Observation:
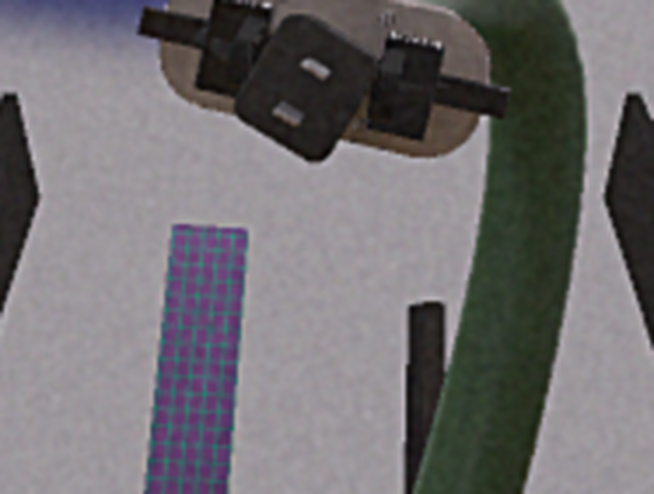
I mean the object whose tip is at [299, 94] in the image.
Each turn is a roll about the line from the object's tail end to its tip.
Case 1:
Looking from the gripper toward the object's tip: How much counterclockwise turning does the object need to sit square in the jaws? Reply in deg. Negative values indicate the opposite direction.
-18
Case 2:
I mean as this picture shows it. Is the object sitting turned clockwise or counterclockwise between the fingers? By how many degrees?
18° clockwise
